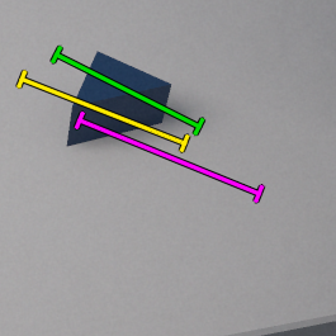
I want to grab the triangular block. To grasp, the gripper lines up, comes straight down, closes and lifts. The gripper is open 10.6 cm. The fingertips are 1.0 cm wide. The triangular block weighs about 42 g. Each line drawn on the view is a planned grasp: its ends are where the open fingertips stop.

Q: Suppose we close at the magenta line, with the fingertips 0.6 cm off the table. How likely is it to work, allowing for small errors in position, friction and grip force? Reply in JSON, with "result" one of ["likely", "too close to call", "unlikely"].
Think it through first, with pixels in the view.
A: Open fingertips: (79, 120) and (258, 193)
Way in: a finger hits the triangular block at (87, 84).
Answer: {"result": "unlikely"}
